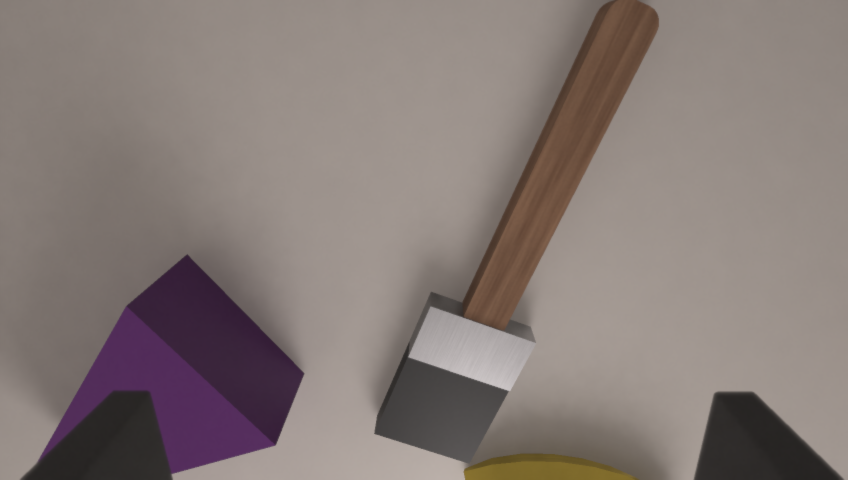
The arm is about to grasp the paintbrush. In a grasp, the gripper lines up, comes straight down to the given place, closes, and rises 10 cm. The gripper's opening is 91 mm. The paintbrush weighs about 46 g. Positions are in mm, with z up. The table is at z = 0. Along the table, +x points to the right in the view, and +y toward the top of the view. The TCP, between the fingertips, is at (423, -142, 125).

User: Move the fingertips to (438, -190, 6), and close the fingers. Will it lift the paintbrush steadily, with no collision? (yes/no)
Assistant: yes

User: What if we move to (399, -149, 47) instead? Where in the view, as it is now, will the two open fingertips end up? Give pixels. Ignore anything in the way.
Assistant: (215, 275) and (499, 274)

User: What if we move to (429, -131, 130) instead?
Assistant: (166, 406) and (772, 407)
